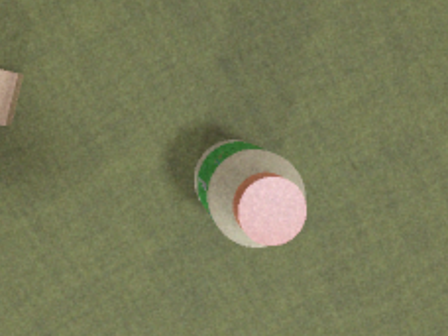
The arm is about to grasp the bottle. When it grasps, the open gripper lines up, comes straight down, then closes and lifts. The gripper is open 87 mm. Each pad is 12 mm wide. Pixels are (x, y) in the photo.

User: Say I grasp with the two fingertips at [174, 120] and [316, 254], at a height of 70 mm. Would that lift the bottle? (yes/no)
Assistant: yes
